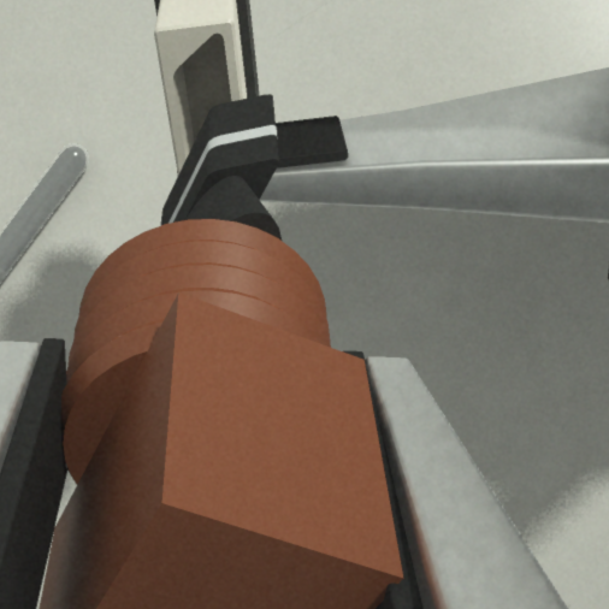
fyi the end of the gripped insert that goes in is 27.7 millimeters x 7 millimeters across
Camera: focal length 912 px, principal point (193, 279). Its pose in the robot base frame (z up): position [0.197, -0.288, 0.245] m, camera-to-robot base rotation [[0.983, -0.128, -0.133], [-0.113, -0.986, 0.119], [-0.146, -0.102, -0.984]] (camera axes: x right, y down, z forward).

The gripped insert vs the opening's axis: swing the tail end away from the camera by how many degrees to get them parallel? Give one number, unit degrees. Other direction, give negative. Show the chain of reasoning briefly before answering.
Leading end at (208, 166)
50 mm back along its center line: (197, 417)
If it were straight, that would be at (197, 414)
The difference has a component of 2.7 px away from the camera
At about 7.59 px/mm, that's 2.7 / 7.59 = 0.4 mm
Its tail end leans asin(0.4 / 50) = 0° that way
=> 0
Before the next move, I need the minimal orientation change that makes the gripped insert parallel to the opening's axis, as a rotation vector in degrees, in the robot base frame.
[0, 0, 0]
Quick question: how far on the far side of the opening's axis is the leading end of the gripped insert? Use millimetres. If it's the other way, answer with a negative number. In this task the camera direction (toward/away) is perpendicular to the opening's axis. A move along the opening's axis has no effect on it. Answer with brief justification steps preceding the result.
Leading end at (208, 166), opening at (208, 129)
Gap along the axis ≈ 7.6 mm
Pushed straight in, it lands at (209, 142)
Its miss has a component of 12.0 px away from the camera
Scale that way ≈ 6.17 px/mm
Offset = 12.0 / 6.17 = 1.9 mm
=> 1.9
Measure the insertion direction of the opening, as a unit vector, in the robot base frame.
[0.00, 0.66, -0.75]
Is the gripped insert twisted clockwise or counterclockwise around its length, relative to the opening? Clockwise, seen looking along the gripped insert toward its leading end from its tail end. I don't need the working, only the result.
Clockwise
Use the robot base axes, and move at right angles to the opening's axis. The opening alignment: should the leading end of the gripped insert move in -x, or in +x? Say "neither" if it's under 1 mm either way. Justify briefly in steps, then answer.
Move right ≈ -0.3 mm, along [0.98, -0.16, -0.14]
Move away from the camera ≈ -1.9 mm, along [-0.21, -0.73, -0.65]
x: -0.3 × 0.98 + -1.9 × -0.21 = 0.1 mm
=> neither
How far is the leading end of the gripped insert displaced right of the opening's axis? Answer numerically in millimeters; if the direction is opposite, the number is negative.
0.3
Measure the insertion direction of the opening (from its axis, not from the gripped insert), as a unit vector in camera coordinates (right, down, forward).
[0.03, -0.58, 0.82]
